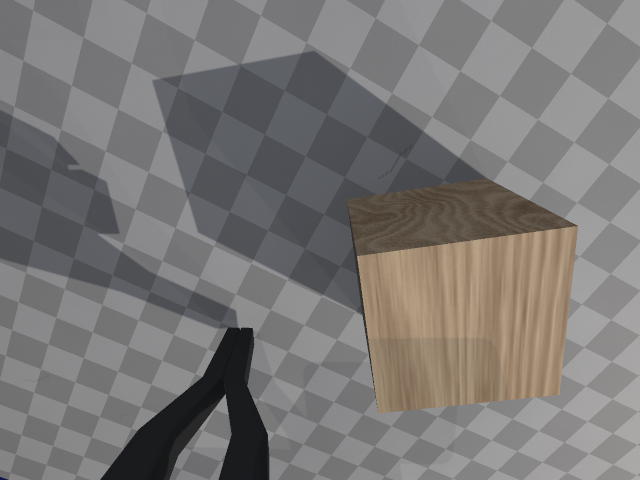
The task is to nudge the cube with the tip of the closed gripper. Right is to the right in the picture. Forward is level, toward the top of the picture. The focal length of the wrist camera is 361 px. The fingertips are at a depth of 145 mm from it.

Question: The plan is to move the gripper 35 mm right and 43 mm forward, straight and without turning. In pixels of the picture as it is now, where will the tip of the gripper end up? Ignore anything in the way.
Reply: (329, 238)

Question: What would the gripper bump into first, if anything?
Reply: The cube

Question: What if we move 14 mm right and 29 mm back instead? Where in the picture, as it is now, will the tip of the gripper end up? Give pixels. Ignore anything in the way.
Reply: (279, 392)
